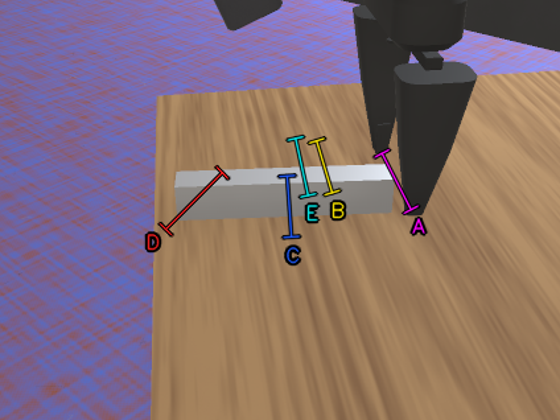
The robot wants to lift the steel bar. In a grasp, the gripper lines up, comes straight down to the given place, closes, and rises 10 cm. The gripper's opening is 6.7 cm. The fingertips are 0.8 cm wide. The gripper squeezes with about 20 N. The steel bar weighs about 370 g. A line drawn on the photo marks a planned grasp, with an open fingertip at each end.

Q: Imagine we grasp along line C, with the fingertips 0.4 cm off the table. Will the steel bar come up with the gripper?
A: Yes.
